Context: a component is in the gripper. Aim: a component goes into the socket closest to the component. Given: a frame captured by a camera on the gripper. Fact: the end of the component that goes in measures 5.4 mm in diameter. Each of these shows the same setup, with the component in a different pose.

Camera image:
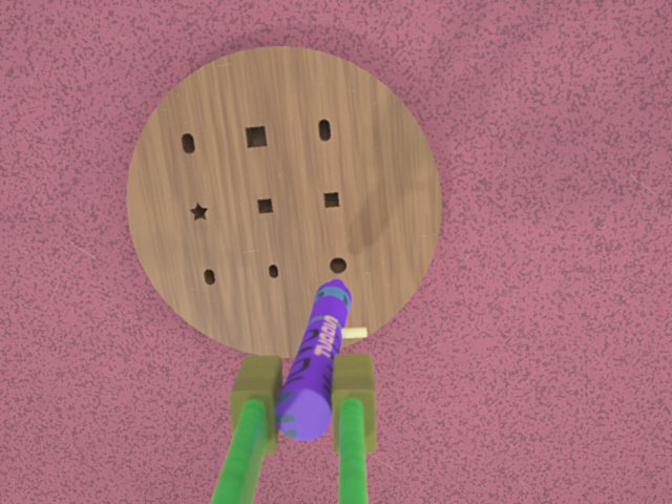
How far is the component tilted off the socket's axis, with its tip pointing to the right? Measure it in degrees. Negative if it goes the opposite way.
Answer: 4
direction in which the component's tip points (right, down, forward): [0.08, -0.25, 0.96]

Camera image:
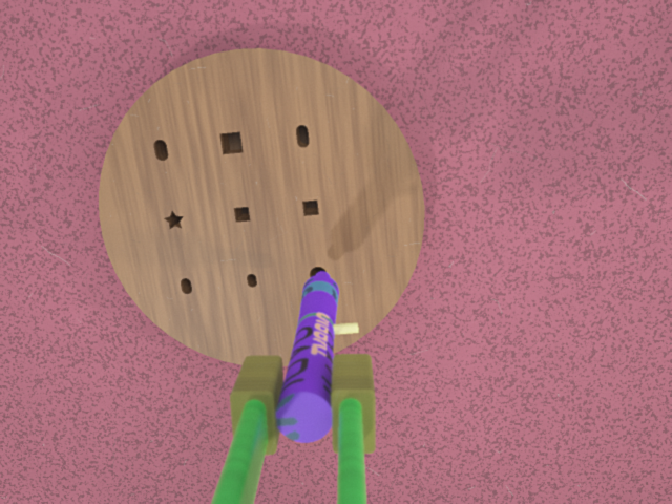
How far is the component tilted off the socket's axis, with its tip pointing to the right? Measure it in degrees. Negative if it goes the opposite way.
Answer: 0
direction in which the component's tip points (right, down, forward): [0.02, -0.29, 0.96]

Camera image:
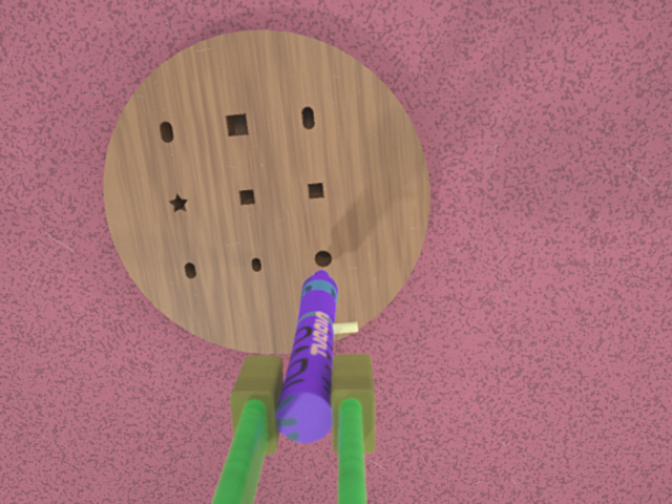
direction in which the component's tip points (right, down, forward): [0.02, -0.30, 0.95]
